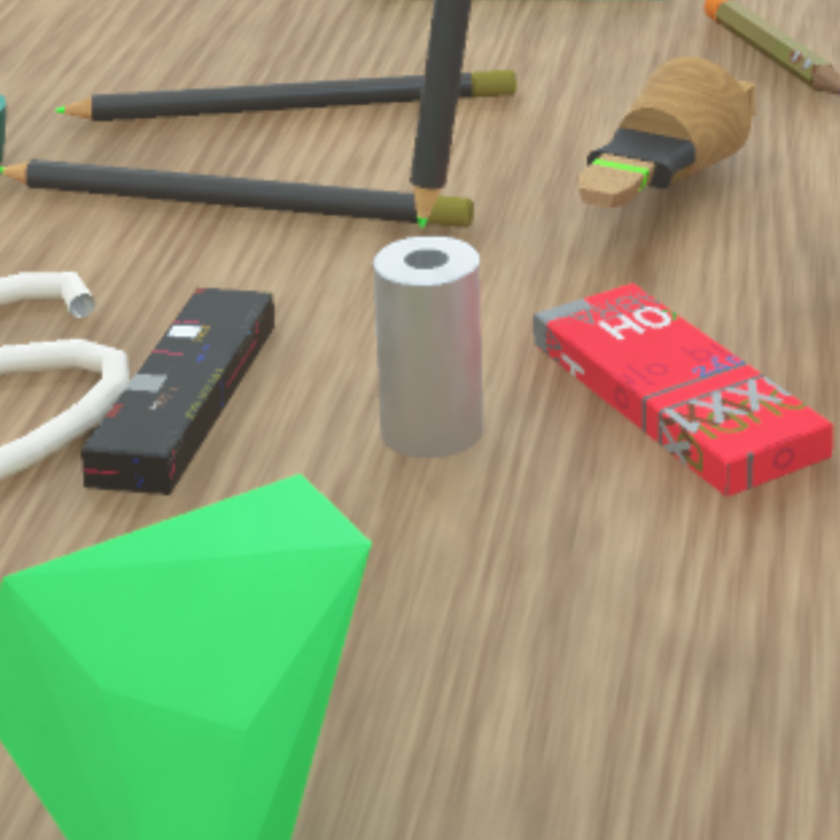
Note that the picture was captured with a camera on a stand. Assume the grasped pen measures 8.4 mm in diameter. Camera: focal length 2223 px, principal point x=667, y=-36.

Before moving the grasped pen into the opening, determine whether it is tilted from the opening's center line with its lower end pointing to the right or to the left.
Left
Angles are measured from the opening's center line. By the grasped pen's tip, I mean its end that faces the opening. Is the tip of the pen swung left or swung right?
It's swung left.
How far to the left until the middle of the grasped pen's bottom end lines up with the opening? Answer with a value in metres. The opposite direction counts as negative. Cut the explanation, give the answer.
-0.001
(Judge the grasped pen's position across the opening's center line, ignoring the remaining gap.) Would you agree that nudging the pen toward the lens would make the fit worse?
No
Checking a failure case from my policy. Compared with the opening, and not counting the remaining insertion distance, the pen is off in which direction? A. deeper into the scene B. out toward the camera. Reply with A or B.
A
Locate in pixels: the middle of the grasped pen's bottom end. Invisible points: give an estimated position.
x=421, y=227
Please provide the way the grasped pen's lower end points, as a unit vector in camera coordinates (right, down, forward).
[-0.16, 0.95, 0.27]
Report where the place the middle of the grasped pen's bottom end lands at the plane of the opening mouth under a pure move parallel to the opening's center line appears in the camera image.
x=422, y=253
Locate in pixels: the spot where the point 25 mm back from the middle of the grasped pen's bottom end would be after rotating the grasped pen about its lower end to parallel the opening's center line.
x=418, y=126
